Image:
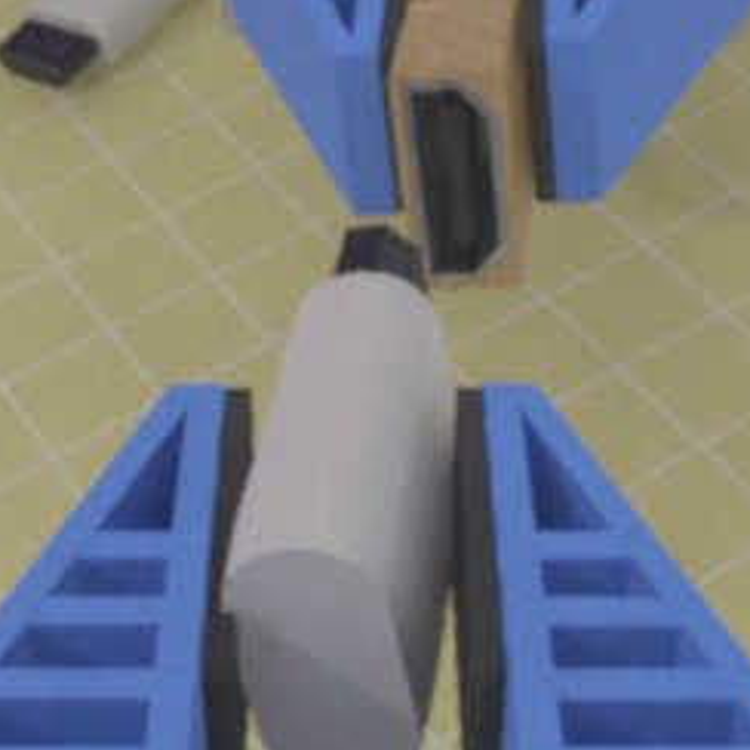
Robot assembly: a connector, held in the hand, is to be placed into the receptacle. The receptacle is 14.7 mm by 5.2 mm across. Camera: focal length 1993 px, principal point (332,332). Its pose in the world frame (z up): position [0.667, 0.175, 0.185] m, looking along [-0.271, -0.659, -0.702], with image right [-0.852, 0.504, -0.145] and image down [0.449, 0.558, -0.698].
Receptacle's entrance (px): (457,183)
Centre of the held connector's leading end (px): (400,313)
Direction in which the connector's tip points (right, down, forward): [0.14, -0.54, 0.83]

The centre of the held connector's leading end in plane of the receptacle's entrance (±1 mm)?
No
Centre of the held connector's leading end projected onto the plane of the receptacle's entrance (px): (418,226)

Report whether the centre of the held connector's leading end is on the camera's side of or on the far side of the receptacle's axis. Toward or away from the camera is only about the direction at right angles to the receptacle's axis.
Far side

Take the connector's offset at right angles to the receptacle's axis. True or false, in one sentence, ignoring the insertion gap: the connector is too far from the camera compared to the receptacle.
True, it is too far from the camera.

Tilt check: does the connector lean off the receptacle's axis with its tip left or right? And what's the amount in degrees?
0°

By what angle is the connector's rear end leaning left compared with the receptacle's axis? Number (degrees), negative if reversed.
0

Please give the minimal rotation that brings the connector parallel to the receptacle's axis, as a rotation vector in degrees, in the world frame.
[-1, 0, 0]

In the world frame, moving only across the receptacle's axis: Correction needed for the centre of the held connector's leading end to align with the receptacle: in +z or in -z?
+z

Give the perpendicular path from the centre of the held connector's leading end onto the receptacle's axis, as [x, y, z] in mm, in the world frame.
[-2.9, 1.3, 3.2]

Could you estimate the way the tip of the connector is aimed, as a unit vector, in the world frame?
[-0.59, -0.78, -0.23]

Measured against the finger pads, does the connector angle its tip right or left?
Right

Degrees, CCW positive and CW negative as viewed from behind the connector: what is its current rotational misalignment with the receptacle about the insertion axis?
5°

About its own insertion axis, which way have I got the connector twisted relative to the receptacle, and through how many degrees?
Counterclockwise, through 5 degrees.
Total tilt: 1°
